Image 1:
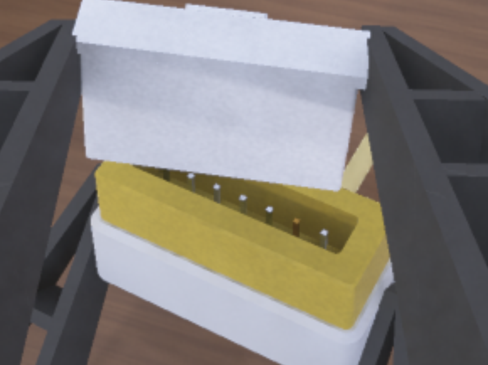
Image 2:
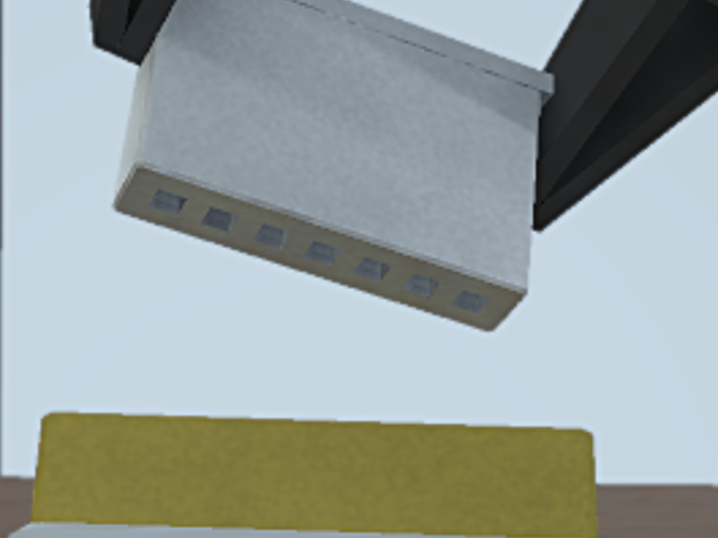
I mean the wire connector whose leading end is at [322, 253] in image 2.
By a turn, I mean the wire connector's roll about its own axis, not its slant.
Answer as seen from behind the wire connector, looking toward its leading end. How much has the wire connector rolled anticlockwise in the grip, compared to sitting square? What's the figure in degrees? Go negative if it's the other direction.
-6.8

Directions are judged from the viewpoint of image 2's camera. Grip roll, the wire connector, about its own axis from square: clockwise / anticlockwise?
anticlockwise

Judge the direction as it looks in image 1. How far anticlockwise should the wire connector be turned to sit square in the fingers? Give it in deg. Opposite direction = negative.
6.8

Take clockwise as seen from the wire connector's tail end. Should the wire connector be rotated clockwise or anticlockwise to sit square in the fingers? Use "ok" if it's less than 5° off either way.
anticlockwise
